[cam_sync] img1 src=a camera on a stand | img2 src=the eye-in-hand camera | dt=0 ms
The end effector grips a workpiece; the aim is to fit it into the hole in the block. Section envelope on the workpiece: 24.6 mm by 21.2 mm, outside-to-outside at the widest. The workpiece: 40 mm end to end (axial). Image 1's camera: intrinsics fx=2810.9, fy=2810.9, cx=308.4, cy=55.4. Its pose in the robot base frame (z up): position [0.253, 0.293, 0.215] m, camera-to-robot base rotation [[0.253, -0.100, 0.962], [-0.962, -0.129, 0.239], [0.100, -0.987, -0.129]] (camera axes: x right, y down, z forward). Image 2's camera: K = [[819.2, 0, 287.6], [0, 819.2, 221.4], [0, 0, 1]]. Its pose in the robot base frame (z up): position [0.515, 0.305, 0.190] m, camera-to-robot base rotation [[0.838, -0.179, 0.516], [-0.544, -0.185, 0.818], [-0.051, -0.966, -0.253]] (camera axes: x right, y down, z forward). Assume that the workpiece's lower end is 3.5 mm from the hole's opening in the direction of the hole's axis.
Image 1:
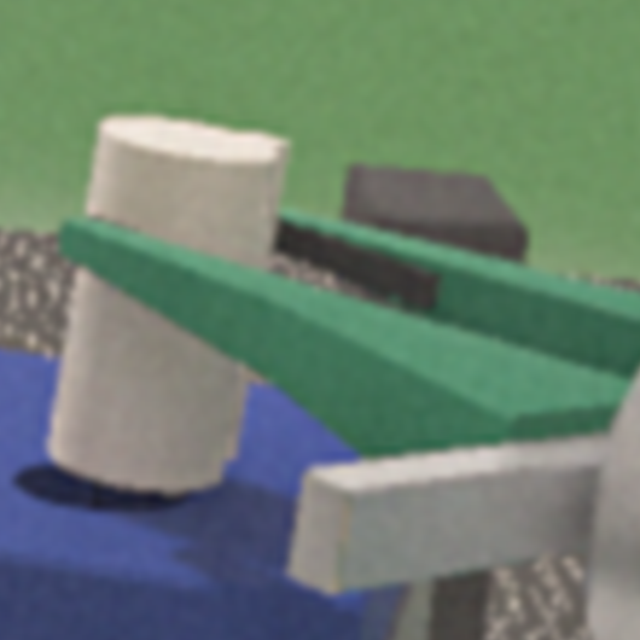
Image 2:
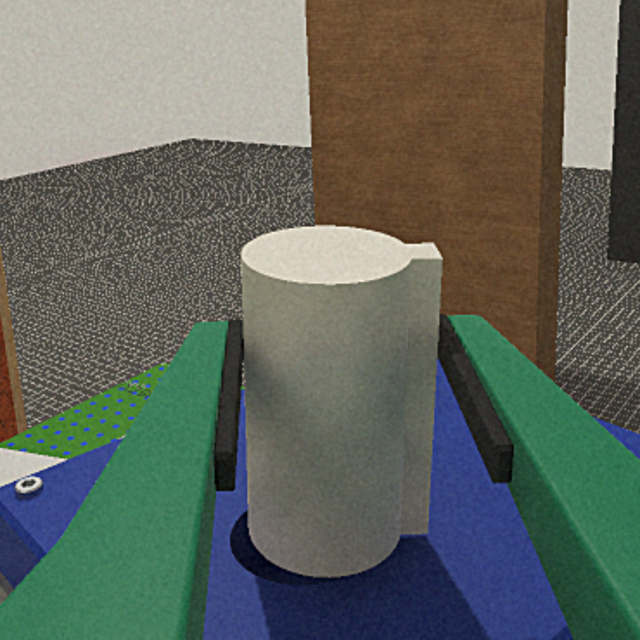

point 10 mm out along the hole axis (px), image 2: [301, 472]
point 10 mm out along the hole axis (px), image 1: [108, 405]
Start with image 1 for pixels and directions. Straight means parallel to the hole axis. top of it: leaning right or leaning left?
right
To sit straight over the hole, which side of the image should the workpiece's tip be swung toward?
Right
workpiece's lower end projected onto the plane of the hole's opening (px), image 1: [132, 488]
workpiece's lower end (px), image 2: [324, 522]
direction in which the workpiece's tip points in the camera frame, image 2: [0.01, 0.95, 0.30]
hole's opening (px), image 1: [101, 485]
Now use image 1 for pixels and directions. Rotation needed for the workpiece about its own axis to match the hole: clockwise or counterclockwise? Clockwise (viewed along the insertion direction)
counterclockwise
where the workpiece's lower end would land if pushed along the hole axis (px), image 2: [325, 544]
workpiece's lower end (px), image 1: [135, 461]
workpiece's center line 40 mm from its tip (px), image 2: [326, 252]
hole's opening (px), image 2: [304, 534]
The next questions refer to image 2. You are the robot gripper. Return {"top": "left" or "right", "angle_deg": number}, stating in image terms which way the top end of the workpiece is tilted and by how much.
{"top": "right", "angle_deg": 2}
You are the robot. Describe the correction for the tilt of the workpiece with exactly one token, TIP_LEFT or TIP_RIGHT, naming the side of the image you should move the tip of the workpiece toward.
TIP_RIGHT
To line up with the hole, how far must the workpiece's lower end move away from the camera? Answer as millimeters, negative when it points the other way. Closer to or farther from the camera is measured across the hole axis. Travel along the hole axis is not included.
2.5
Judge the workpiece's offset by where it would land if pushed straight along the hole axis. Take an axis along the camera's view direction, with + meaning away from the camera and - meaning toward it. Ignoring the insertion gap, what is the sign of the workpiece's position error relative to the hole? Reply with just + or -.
-
